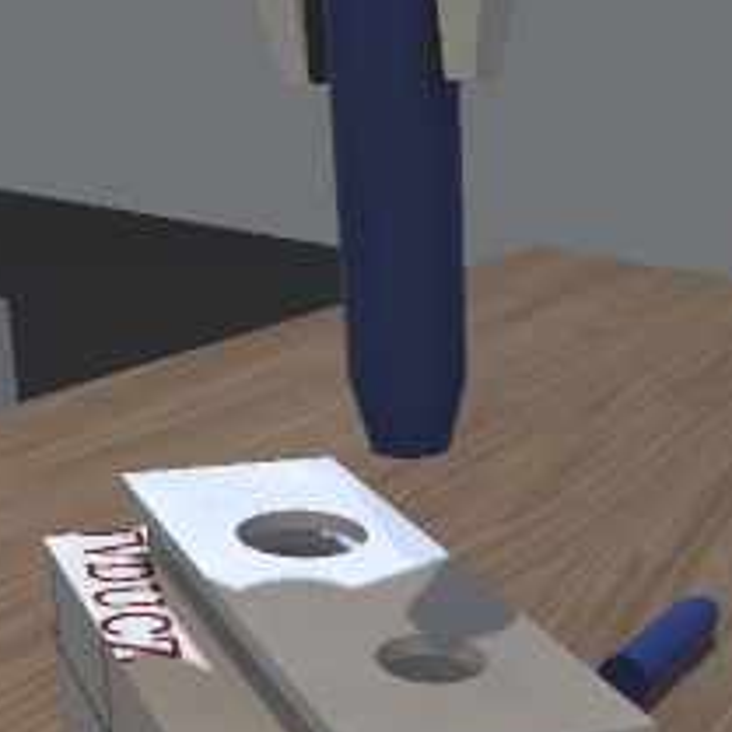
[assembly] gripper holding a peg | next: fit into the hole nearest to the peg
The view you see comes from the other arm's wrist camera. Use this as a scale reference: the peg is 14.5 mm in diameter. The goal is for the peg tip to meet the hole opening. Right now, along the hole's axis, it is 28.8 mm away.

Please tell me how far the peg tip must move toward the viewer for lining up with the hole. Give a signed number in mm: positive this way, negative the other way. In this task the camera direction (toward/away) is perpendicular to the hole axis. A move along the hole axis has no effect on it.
0
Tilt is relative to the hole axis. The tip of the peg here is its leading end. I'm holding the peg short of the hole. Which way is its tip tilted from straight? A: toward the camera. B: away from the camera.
A
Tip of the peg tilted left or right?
Right
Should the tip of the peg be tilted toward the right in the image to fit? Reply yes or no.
no
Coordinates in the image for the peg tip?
(411, 448)
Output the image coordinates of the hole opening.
(431, 658)
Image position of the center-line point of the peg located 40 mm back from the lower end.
(394, 86)
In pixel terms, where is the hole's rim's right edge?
(487, 661)
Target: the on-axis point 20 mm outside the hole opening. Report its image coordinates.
(439, 517)
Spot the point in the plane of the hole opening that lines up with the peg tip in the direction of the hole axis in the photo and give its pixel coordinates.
(401, 657)
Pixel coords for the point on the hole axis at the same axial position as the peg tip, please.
(443, 450)
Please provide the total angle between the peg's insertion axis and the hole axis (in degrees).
6°
